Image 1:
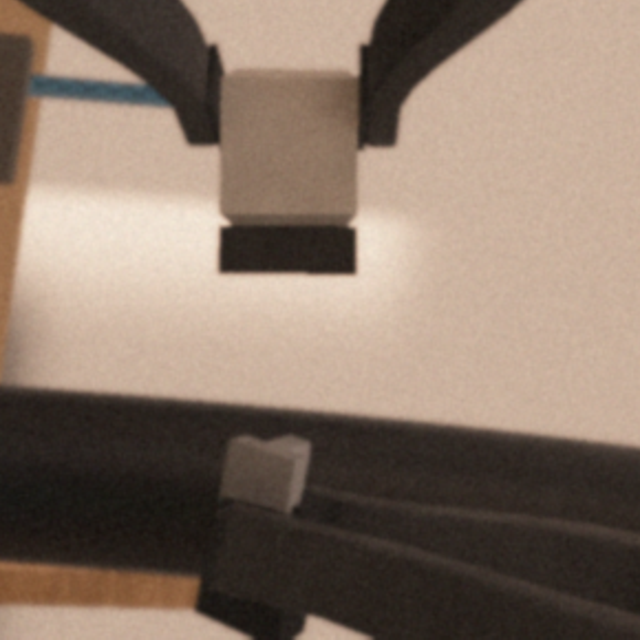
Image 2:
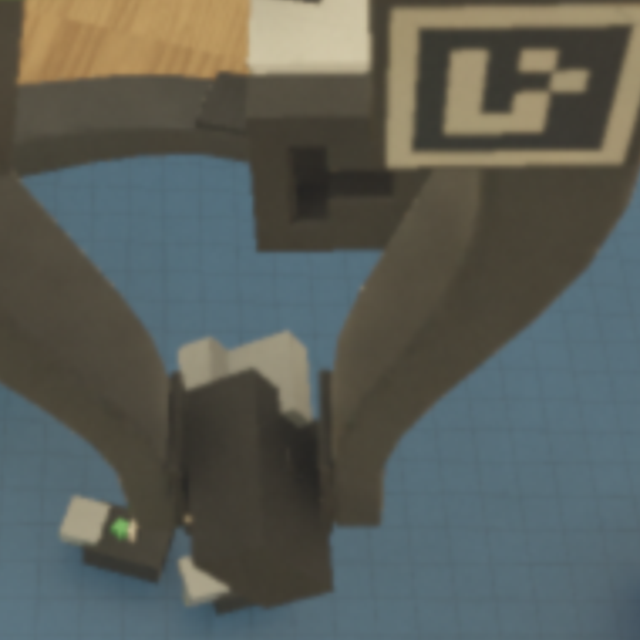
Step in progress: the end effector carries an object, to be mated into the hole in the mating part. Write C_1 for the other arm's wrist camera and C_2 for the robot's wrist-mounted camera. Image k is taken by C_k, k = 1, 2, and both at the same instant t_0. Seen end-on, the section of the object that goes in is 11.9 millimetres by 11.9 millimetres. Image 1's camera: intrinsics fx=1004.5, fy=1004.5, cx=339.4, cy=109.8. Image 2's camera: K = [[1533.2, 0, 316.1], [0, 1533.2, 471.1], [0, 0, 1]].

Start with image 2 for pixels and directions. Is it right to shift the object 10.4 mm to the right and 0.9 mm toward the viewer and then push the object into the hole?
No. Tilt the object's tail end 4° to the left and 10° toward the viewer, pivoting on its tip. Twist it 27° clockwise, as seen from its tail end. Then make that move, and slide it straight in.
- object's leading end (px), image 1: (282, 444)
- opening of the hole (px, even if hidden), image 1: (291, 273)
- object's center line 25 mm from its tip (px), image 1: (252, 605)
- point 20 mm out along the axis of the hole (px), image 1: (289, 393)
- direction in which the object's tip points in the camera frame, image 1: [0.18, -0.98, 0.06]
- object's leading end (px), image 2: (251, 353)
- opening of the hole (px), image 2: (342, 187)
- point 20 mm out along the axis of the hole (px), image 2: (343, 308)
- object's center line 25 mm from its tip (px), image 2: (263, 556)
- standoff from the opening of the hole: 26.2 mm
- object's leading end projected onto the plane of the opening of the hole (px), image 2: (257, 191)
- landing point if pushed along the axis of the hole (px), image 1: (284, 274)

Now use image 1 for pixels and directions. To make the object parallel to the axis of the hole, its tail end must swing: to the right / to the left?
right

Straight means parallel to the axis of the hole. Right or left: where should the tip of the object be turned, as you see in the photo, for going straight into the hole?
left
